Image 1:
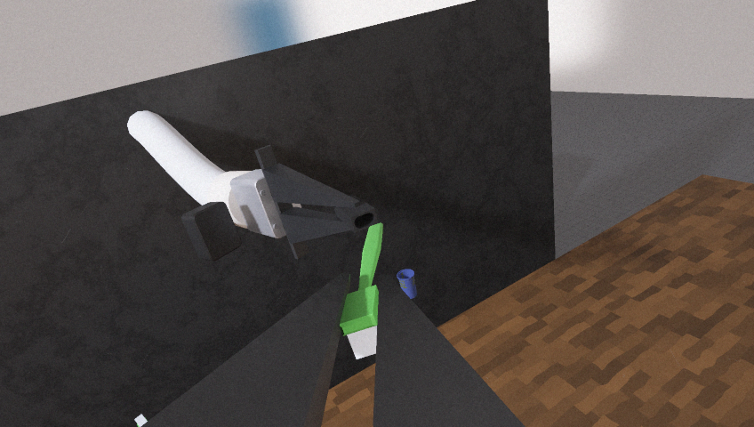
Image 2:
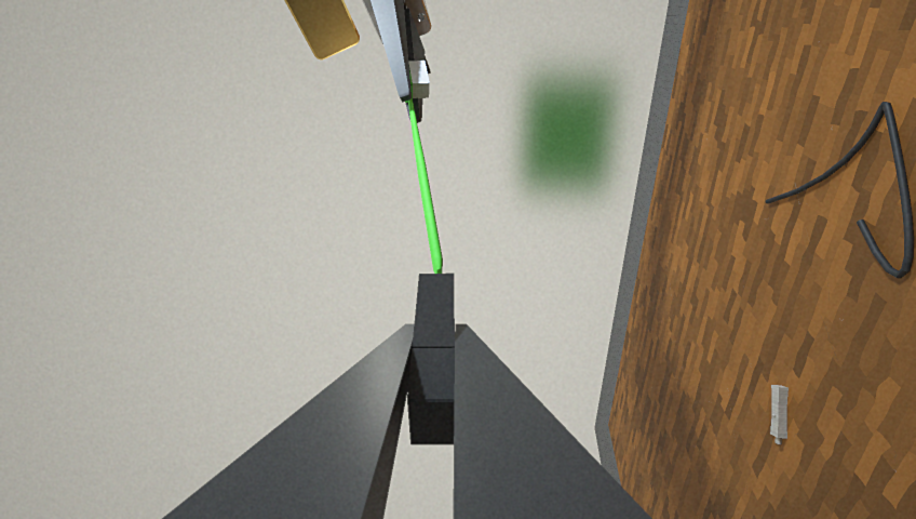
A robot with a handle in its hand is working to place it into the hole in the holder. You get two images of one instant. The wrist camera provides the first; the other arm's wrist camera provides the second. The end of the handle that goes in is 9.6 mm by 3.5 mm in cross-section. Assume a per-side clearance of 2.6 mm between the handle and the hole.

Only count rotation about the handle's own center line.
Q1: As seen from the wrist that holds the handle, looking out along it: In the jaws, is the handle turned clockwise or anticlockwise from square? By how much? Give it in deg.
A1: anticlockwise, 21 degrees
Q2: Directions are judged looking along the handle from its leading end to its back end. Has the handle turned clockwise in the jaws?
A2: yes
